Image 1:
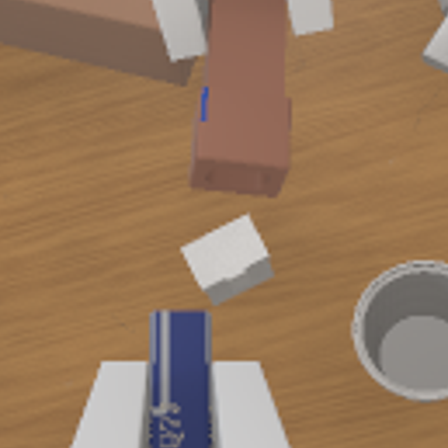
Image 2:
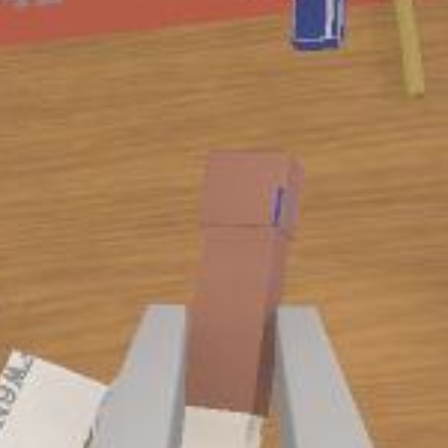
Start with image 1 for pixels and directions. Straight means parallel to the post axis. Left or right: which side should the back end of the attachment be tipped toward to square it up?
Left
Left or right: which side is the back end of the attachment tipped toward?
Right
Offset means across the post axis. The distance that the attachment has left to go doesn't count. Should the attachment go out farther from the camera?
Yes
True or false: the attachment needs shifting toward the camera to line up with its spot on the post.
False
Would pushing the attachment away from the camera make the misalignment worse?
No
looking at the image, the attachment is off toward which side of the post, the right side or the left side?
the right side
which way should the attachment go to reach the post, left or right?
left
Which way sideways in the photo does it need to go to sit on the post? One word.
left
